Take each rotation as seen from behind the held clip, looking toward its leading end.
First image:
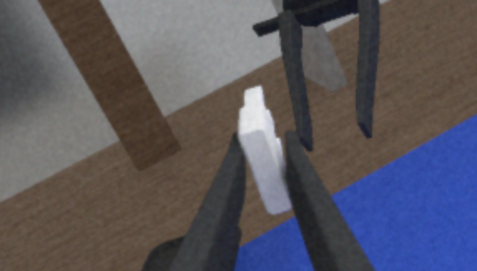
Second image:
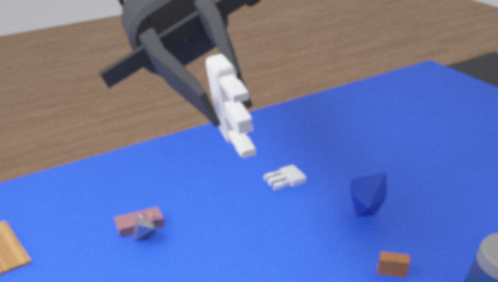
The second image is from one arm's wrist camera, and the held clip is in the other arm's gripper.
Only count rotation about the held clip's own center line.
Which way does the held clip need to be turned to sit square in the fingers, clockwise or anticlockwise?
clockwise
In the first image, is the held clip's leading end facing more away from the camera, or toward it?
away
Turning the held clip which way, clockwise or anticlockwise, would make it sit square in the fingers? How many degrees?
16 deg clockwise
